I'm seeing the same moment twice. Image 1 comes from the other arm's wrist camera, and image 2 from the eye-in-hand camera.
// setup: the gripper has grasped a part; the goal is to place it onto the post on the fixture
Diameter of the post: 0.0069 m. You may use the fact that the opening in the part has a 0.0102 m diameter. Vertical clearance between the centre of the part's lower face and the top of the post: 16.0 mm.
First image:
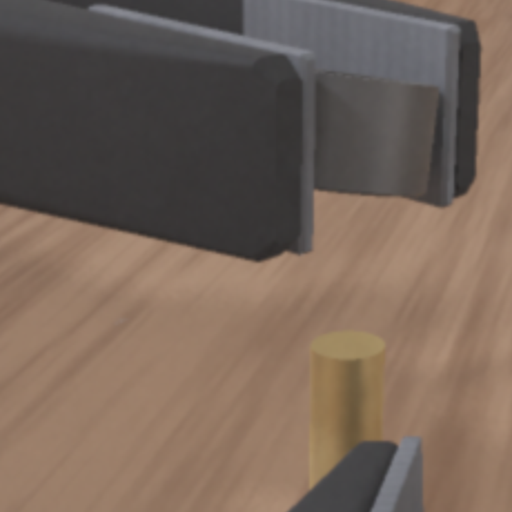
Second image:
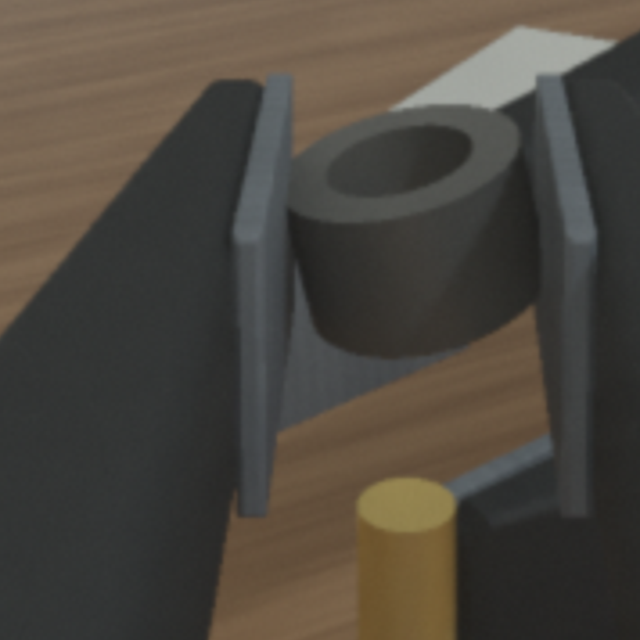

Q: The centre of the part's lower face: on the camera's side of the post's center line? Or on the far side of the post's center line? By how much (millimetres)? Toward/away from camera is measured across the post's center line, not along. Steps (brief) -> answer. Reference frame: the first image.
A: The first image: bottom at (334, 183), post at (348, 344)
The second image: bottom at (430, 292), post at (406, 504)
Let g be the gap along the axis, d the offset away from the first image's camera, and s the offset to the right in the first image
s ≈ -1.5 mm
In the first image it looks 14.5 mm out along the axis: 0.92 g + 0.39 d = 14.5
In the second image it looks 1.6 mm across the axis (right is positive): -0.73 d - 0.68 s = 1.6
Solving: g = 16.1 mm, d = -0.8 mm
Final answer: Camera's side, 0.8 mm
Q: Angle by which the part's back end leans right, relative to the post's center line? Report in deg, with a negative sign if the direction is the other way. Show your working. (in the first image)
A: Bottom at (334, 183)
10 mm back along its center line: (347, 74)
If it were straight, that would be at (335, 76)
The difference has a component of 11.3 px right
At about 11.36 px/mm, that's 11.3 / 11.36 = 1.0 mm
Its back end leans asin(1.0 / 10) = 6° that way, so its bottom points left
Final answer: 6
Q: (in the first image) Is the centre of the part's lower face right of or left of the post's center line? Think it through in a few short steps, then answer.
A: Bottom at (334, 183), post at (348, 344)
Gap along the axis ≈ 16.0 mm
Pushed straight on, it lands at (331, 348)
Its miss has a component of 16.8 px left
Scale that way ≈ 10.84 px/mm
Offset = 16.8 / 10.84 = 1.5 mm
Final answer: Left
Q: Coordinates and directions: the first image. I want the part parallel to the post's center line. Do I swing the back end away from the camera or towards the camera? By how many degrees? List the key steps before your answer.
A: If it were straight, the part would be seen about 73° from end-on
It's seen about 85° from end-on
Its back end leans 85 - 73 = 12° away from the camera, so its bottom points towards the camera
Final answer: Towards, 12°
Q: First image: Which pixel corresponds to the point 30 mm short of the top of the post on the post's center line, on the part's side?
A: (354, 30)
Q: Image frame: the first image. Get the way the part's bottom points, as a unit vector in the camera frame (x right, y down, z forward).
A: [-0.13, 0.99, 0.06]
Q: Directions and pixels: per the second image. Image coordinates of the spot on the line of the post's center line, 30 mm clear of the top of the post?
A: (406, 93)
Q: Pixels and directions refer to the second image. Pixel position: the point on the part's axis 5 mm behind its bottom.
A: (414, 226)
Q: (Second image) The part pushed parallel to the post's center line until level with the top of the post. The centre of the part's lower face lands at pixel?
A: (430, 509)
